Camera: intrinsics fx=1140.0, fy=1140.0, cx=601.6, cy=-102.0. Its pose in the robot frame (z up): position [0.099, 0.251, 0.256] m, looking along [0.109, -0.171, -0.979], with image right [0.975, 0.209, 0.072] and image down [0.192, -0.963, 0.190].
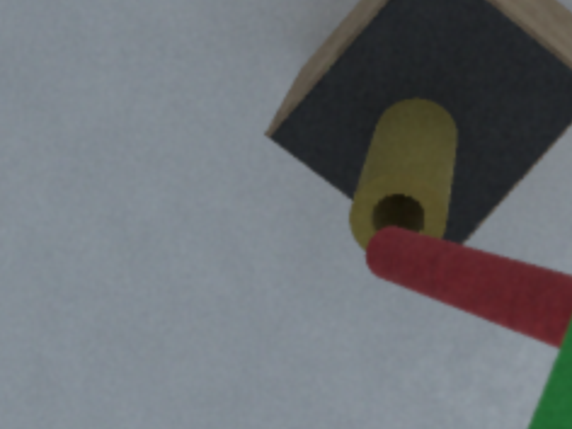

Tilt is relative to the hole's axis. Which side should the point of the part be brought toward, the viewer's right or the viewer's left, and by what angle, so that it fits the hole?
The viewer's right, 21°
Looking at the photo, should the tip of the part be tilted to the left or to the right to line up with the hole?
To the right.
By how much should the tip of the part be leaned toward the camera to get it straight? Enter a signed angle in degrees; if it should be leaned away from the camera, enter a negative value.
26°
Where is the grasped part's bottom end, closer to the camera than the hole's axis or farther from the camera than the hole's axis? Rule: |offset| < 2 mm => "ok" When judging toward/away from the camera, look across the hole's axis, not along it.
ok
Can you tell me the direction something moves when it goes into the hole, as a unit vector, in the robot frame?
[0.00, 0.00, -1.00]
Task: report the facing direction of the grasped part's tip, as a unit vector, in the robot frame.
[-0.37, -0.39, -0.84]
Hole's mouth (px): (398, 218)
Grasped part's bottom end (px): (389, 252)
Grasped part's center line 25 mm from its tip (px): (452, 273)
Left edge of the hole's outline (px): (372, 213)
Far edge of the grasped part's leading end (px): (388, 279)
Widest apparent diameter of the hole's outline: 53 px
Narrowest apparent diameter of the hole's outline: 48 px
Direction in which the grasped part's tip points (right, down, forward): [-0.50, 0.15, 0.85]
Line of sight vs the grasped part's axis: 21 degrees
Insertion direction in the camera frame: [-0.07, -0.19, 0.98]
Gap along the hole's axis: 12.1 mm
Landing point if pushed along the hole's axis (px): (397, 217)
